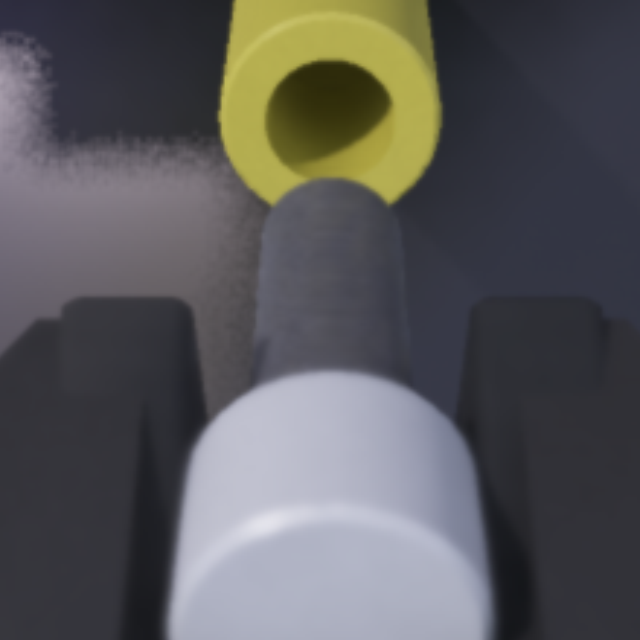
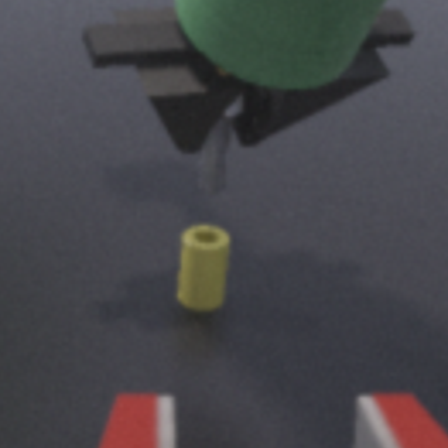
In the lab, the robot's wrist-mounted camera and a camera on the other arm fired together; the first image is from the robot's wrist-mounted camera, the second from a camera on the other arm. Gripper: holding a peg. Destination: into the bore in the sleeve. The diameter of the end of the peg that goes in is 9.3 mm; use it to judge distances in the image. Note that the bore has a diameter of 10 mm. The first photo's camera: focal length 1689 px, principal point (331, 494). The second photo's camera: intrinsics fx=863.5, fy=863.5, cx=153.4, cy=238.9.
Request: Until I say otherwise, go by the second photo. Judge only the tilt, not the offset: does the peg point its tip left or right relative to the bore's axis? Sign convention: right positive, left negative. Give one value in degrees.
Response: 0.0

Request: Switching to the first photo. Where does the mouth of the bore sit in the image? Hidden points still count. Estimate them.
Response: (330, 122)

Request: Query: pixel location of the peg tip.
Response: (331, 237)

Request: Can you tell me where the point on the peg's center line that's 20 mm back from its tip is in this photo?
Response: (331, 396)

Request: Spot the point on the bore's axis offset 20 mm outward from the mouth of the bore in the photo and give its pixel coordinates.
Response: (330, 241)

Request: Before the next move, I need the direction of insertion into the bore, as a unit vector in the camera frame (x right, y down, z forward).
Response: [0.00, -0.58, 0.82]

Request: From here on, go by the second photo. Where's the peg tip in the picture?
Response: (211, 187)

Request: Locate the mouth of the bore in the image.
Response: (206, 236)

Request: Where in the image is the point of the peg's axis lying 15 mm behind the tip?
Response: (215, 148)

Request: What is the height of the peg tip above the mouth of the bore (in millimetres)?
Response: 20 mm

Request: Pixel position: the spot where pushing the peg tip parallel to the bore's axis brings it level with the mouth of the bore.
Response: (206, 236)

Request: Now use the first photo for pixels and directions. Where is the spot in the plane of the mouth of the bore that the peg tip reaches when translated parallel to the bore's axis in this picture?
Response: (331, 121)
